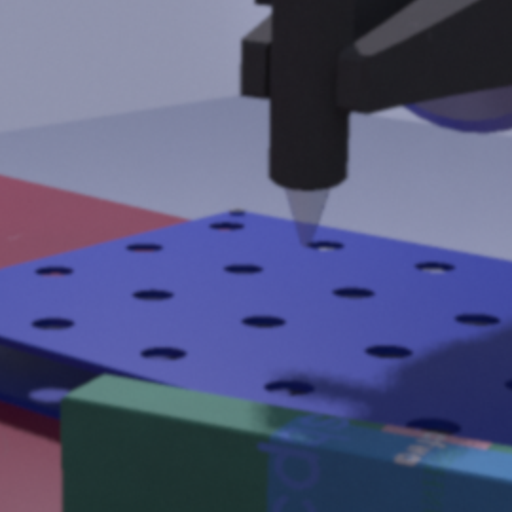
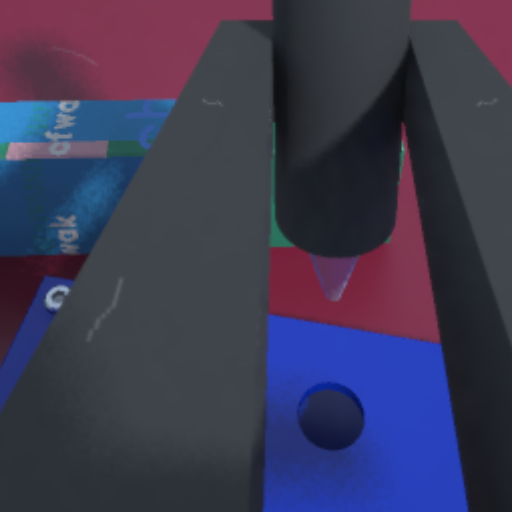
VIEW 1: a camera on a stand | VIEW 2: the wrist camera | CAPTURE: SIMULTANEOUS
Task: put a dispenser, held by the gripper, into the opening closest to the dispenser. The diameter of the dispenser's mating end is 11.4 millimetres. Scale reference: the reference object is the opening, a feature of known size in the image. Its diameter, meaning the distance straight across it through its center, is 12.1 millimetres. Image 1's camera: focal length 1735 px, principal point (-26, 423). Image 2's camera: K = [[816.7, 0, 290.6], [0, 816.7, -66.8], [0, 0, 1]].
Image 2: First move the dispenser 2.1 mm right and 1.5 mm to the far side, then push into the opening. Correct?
Not yet. Swing the dispenser's top 4° right and 6° to the near side, pivoting on its tip. Then make that move, and slide it straight in.
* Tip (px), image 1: (305, 245)
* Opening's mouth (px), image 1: (289, 387)
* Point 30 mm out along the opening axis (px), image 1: (293, 266)
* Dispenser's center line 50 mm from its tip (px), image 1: (312, 31)
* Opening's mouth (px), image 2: (331, 415)
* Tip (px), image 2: (332, 295)
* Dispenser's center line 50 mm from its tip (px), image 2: (341, 16)
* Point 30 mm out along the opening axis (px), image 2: (344, 309)
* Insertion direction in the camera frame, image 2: [-0.05, 0.86, 0.51]
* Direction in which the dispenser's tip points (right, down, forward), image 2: [0.00, 0.91, 0.41]
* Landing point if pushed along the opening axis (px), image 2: (318, 421)
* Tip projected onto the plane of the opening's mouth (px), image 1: (300, 388)
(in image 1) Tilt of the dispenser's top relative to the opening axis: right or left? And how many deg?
Left, 1°
